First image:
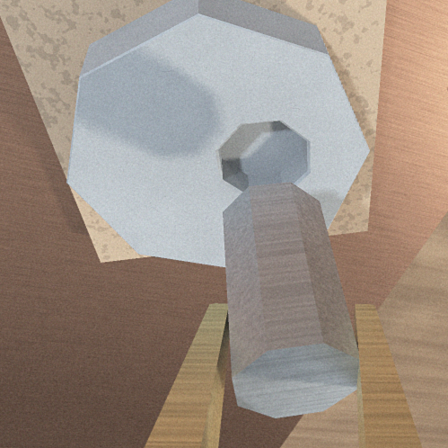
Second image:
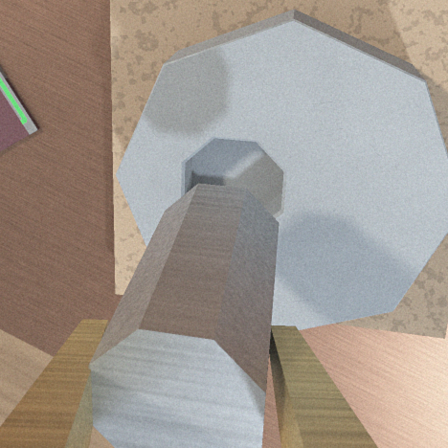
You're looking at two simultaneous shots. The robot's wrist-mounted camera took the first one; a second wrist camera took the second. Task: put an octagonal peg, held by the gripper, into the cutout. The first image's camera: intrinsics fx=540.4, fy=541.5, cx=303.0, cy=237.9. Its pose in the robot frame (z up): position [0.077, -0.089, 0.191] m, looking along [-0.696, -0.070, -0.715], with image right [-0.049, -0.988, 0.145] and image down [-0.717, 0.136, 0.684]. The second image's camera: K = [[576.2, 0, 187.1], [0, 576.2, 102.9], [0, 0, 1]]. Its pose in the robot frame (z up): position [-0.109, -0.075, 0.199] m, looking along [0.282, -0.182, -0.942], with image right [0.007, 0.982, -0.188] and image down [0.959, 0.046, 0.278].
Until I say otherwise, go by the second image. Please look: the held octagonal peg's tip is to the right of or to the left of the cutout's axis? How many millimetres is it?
0 mm
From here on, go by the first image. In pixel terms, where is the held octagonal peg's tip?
x=272, y=221
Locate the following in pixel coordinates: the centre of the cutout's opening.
x=264, y=162
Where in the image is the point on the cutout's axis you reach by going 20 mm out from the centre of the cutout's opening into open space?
x=270, y=198
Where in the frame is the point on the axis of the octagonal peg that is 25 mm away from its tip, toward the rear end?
x=282, y=282
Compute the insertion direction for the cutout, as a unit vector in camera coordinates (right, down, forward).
[-0.15, -0.68, 0.71]
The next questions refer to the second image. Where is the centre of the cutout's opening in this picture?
x=232, y=187
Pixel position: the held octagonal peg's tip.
x=220, y=237
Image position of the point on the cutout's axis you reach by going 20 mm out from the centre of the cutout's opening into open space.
x=224, y=217
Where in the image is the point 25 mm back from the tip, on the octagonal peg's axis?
x=204, y=295
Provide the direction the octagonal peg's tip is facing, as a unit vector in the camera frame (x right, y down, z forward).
[0.19, -0.28, 0.94]
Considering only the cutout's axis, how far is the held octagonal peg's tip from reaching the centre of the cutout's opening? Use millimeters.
31 mm
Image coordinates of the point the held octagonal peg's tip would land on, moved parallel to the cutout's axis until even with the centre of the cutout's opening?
x=233, y=187
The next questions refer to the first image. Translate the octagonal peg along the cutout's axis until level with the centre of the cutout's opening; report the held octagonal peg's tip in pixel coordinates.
x=263, y=162
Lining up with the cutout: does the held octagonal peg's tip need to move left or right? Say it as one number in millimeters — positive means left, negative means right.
0
